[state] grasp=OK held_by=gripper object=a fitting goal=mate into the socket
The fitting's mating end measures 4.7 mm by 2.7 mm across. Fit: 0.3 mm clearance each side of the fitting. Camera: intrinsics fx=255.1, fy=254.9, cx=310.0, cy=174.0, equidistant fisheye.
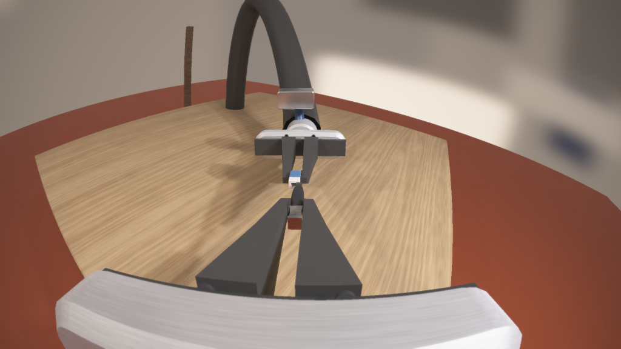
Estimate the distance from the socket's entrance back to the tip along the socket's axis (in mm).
1 mm
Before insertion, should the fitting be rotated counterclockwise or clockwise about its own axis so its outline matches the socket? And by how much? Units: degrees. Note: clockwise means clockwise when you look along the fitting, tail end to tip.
Can't tell exactly from this view: somewhere between 20° clockwise and 23° counterclockwise. A closer look or another angle would help.
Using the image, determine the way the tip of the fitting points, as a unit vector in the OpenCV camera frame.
[0.00, -0.36, 0.93]
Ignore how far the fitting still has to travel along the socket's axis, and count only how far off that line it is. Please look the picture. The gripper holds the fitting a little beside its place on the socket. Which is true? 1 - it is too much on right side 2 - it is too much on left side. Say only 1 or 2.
1
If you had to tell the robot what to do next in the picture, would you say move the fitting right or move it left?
I'd say move it left.
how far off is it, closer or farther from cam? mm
closer, 2 mm
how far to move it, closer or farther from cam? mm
farther, 2 mm
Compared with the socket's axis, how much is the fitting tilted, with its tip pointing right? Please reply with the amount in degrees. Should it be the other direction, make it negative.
0
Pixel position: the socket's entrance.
(294, 184)
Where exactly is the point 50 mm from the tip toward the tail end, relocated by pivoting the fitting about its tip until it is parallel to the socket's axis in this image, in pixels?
(296, 215)
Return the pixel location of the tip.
(299, 183)
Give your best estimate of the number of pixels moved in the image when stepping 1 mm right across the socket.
1.3
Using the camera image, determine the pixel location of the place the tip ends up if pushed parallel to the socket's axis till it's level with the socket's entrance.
(299, 182)
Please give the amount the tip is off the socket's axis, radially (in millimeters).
4 mm
